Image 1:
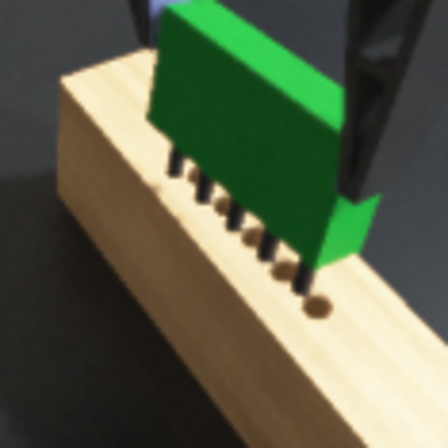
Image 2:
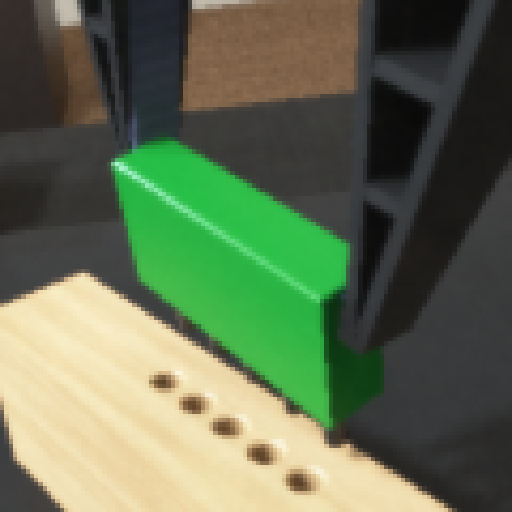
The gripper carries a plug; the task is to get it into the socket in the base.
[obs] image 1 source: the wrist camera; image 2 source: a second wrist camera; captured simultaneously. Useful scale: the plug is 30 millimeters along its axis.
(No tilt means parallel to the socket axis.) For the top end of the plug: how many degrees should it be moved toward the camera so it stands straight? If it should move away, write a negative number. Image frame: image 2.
-11.7°

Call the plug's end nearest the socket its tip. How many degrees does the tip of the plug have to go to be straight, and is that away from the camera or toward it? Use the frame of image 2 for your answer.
11.7°, toward the camera

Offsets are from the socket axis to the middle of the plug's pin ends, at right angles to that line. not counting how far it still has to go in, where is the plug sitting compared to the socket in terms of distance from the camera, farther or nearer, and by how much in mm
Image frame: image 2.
farther, 3.3 mm

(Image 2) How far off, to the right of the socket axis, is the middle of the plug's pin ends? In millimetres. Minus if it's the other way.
+4.4

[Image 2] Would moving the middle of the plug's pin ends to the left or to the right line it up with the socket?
Left

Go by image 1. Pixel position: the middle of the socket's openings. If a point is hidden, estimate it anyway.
[253, 236]

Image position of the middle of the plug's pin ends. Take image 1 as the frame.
[233, 227]

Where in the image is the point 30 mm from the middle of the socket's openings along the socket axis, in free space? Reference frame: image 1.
[290, 105]

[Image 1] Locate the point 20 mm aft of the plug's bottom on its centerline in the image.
[258, 123]

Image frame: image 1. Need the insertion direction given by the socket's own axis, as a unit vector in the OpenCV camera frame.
[-0.12, 0.69, 0.71]

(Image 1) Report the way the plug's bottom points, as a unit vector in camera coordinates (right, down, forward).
[-0.16, 0.82, 0.55]

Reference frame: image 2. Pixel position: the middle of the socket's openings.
[230, 425]

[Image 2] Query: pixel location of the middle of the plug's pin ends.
[257, 377]

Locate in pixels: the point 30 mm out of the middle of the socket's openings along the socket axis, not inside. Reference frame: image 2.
[209, 237]

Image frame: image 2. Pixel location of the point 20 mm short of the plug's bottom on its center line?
[241, 270]

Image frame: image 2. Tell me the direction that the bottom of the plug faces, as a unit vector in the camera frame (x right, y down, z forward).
[0.16, 0.74, 0.65]

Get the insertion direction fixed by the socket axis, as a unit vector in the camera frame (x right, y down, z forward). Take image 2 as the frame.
[0.12, 0.86, 0.49]

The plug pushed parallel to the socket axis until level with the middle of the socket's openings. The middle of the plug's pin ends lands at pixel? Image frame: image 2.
[260, 409]

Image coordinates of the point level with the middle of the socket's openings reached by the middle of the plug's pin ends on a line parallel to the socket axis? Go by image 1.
[227, 249]
